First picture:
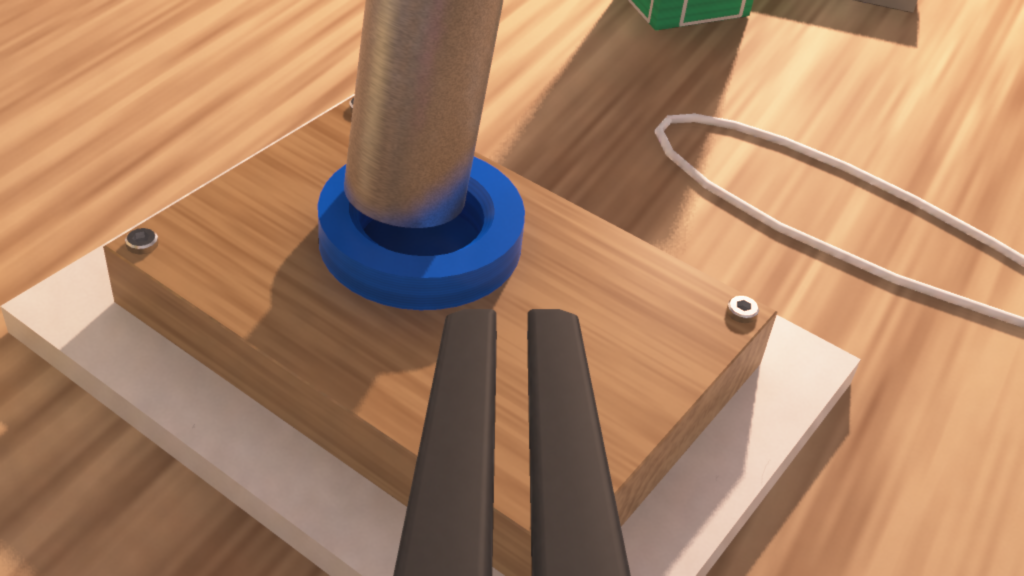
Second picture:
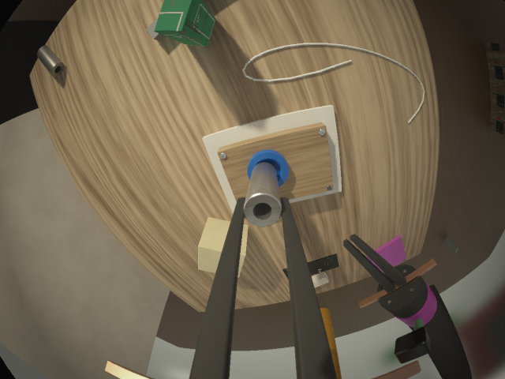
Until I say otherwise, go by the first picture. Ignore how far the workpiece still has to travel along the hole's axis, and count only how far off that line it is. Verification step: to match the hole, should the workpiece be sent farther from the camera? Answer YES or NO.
NO

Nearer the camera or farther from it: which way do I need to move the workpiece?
Nearer the camera.

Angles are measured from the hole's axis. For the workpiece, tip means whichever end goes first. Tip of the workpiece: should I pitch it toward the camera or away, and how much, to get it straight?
Away, 6°

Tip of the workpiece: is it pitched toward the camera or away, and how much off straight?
Toward, 6°

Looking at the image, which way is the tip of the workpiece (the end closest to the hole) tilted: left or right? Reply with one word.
left

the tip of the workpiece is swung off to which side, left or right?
left

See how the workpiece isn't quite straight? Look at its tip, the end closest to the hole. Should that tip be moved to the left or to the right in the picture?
Right

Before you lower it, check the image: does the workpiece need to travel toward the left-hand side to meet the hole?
No

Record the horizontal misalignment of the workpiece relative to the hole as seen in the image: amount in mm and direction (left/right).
3.6 mm left
